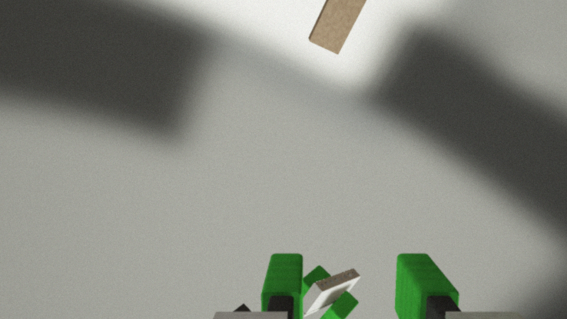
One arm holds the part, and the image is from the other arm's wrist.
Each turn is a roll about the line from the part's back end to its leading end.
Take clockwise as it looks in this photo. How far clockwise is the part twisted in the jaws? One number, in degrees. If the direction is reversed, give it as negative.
13
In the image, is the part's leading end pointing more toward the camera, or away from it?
toward
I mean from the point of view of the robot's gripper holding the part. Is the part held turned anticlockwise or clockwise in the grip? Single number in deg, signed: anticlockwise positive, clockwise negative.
13
